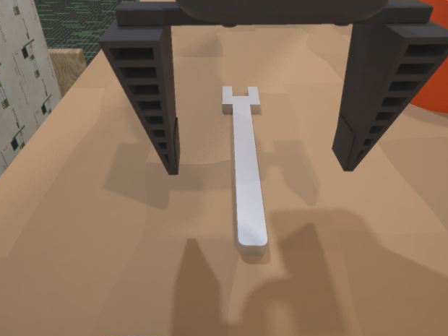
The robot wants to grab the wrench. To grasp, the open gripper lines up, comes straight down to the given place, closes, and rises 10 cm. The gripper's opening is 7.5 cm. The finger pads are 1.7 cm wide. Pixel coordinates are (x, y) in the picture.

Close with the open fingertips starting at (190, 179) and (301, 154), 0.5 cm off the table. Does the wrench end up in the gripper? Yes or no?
Yes
